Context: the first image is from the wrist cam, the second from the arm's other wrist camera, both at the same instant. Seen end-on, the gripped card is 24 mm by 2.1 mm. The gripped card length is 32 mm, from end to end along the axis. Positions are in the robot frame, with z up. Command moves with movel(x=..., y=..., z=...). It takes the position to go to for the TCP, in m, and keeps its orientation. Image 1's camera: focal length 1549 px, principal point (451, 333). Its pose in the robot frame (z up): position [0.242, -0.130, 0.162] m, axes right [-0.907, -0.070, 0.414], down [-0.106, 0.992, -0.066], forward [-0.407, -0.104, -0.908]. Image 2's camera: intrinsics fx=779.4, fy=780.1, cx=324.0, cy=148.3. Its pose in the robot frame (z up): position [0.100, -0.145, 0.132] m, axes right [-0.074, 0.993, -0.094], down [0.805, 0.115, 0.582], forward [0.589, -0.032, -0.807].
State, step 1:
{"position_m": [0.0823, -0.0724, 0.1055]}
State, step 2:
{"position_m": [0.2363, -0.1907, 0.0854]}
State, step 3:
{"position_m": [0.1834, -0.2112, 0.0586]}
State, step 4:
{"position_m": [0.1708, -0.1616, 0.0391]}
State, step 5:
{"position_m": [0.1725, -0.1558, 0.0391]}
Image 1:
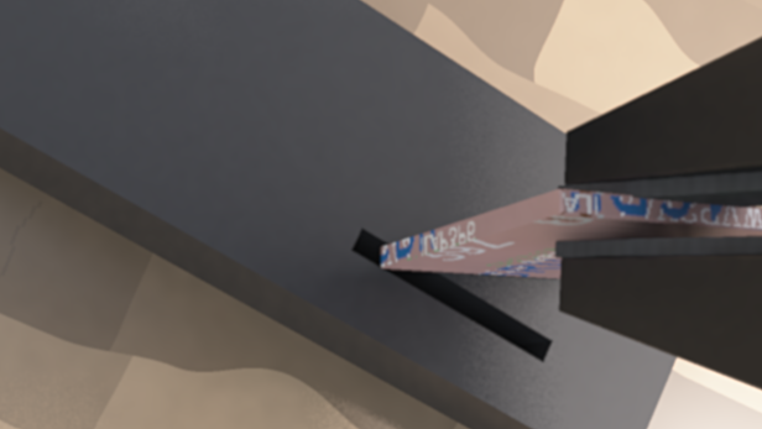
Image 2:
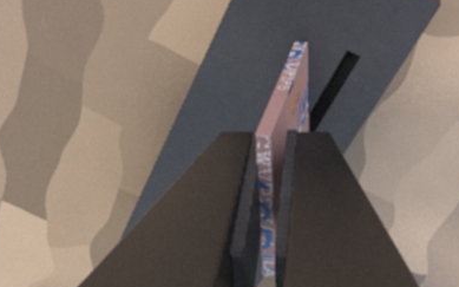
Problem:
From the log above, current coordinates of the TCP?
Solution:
[0.1725, -0.1558, 0.0391]
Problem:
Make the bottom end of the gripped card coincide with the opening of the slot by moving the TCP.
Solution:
movel(x=0.1741, y=-0.1525, z=0.0359)
